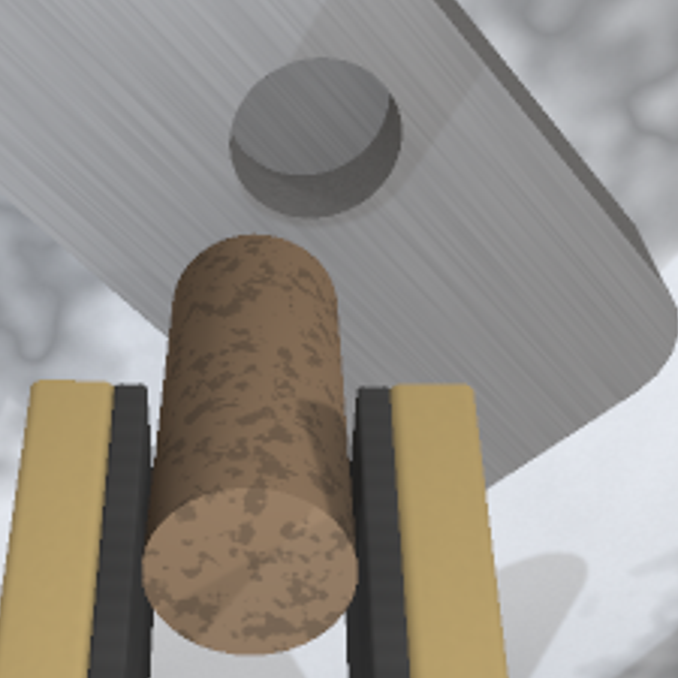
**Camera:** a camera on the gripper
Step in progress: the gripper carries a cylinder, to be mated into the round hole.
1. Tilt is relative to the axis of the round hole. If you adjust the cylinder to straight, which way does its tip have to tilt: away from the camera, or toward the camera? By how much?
Toward the camera, 6 degrees

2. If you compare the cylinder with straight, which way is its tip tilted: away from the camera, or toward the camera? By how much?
Away from the camera, 6 degrees

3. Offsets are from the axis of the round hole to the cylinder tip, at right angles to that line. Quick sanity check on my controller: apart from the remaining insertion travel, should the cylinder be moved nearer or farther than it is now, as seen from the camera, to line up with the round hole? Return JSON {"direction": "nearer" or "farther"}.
{"direction": "nearer"}

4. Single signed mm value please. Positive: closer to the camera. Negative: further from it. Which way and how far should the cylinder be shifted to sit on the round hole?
11.3

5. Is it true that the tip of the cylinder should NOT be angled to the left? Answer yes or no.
no

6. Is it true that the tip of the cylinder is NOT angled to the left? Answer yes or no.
yes

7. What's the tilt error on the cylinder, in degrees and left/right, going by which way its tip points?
4° right

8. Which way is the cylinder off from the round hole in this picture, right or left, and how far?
Left, 7.9 mm
